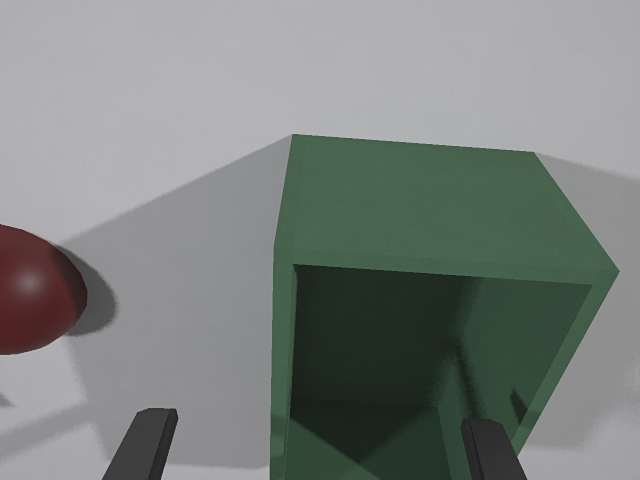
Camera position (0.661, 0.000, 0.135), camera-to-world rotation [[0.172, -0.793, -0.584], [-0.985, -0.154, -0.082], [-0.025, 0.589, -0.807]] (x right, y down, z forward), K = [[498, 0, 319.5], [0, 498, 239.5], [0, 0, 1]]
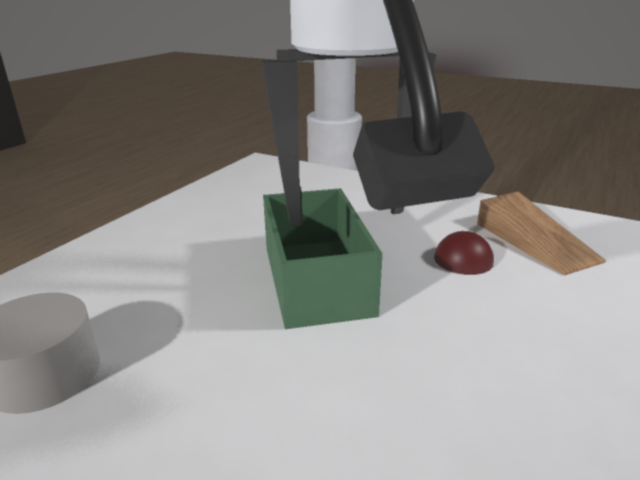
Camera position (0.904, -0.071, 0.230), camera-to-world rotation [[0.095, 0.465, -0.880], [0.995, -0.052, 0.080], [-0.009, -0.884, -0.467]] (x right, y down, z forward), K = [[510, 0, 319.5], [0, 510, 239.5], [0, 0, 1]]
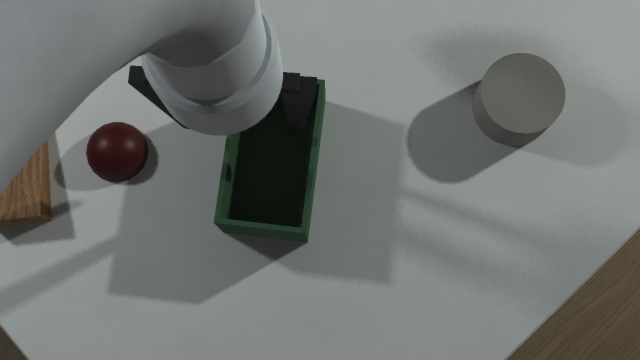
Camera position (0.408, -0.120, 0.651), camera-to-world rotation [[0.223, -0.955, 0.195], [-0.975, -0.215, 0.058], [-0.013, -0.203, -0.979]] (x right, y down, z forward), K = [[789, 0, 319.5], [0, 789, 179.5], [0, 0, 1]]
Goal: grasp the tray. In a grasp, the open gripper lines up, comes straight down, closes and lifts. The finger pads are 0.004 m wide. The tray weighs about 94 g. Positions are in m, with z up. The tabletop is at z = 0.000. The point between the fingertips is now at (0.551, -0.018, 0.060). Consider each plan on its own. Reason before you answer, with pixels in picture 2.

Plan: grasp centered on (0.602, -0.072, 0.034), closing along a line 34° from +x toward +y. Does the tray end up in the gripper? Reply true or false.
Open fingertips: (251, 267) and (311, 310)
Their height above the table: 0.034 m
Way in: clear.
The fingers overlap it by 0.021 m from their tips.
They meet a corner or a slope.
That's too steep for friction to hold.
Answer: false

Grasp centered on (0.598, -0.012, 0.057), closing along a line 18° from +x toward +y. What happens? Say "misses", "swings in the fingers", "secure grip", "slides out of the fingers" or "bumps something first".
Open fingertips: (342, 229) and (391, 275)
Their height above the table: 0.057 m
Way in: clear.
Between the pads: nothing. They close 0.002 m short of it.
Answer: misses

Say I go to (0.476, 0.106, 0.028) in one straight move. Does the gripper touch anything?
Path of the gripper's tip: (347, 219) to (464, 208)
Height above the table: 0.060 m to 0.028 m
After 0.052 m, a finger hits the tray at (353, 213).
Answer: Yes

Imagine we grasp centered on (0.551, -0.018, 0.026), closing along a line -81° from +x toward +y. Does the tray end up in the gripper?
Open fingertips: (303, 263) and (388, 251)
Their height above the table: 0.026 m
Way in: clear.
The fingers overlap it by 0.029 m from their tips.
Width at the pads: 0.004 m
Once gripped, the pads press on it about 5° from head-on.
Weight: about 94 g
Center of mass: (316, 256), 0.035 m horizontally from the middle of where it's gripped
The pads can hold that.
Answer: Yes.

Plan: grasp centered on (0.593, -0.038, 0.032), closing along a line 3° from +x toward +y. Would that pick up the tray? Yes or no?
Open fingertips: (319, 255) and (336, 308)
Their height above the table: 0.032 m
Way in: clear.
The fingers overlap it by 0.023 m from their tips.
Width at the pads: 0.004 m
Once gripped, the pads press on it head-on.
Weight: about 94 g
Center of mass: (316, 256), 0.060 m horizontally from the middle of where it's gripped
The pads can hold that.
Answer: Yes
